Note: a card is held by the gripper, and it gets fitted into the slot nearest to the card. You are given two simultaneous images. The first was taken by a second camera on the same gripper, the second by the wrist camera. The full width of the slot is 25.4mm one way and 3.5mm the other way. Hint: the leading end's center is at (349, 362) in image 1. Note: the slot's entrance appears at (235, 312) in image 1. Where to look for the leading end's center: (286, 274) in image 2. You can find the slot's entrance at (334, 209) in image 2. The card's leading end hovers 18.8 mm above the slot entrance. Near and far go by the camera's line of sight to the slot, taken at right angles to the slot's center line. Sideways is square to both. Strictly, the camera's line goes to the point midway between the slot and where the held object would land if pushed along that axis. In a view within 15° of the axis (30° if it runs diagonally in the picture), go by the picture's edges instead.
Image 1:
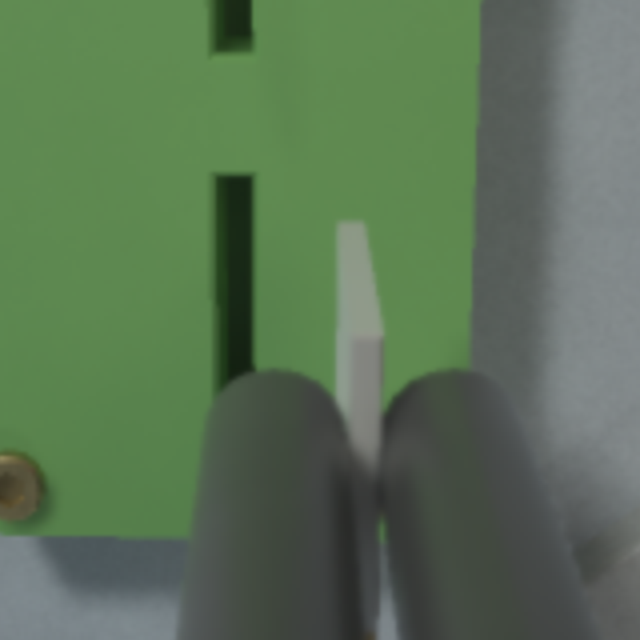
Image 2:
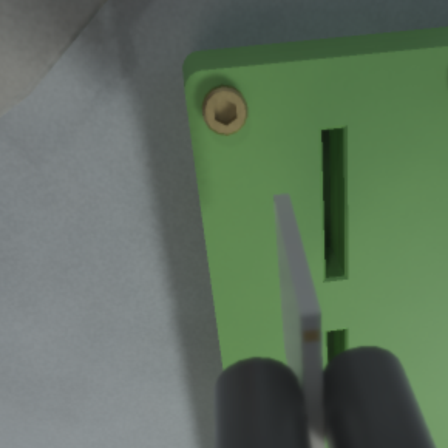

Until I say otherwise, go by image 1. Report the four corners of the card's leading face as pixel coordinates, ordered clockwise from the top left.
(337, 220), (363, 220), (360, 497), (335, 497)
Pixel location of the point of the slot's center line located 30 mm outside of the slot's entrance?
(207, 419)
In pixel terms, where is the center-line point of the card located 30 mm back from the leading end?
(363, 498)
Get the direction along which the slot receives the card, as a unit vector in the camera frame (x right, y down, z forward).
[0.04, -0.31, 0.95]
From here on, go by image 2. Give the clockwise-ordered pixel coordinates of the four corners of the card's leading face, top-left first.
(273, 194), (288, 192), (297, 344), (284, 345)
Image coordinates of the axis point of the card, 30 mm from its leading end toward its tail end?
(312, 399)
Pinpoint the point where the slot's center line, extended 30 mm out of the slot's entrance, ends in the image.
(378, 295)
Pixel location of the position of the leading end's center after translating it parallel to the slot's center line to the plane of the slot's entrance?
(270, 223)
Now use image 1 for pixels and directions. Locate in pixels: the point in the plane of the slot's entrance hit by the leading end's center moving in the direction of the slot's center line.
(351, 301)
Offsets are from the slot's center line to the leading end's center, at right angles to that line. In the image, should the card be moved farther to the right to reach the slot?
No
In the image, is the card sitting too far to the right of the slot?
Yes
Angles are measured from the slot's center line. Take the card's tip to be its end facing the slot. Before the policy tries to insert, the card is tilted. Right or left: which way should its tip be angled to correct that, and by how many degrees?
Right, 2 degrees
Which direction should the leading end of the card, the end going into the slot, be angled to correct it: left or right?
right
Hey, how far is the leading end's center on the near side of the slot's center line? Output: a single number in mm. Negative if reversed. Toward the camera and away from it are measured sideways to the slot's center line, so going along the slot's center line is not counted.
+2.7
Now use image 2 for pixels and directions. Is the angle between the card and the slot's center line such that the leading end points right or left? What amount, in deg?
Right, 2 deg
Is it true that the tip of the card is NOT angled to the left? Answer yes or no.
yes
